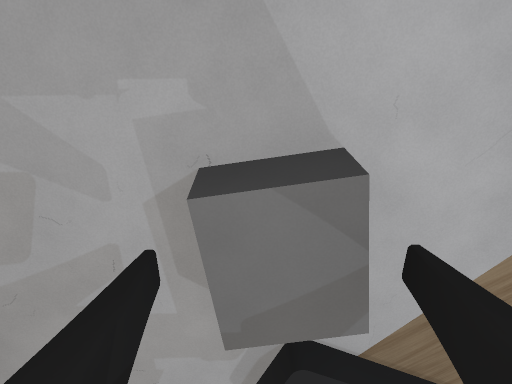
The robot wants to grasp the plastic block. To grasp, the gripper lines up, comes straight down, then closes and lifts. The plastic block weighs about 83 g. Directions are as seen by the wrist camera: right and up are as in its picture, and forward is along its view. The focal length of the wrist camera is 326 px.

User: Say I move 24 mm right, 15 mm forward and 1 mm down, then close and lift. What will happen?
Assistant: A finger hits the plastic block on the way in.
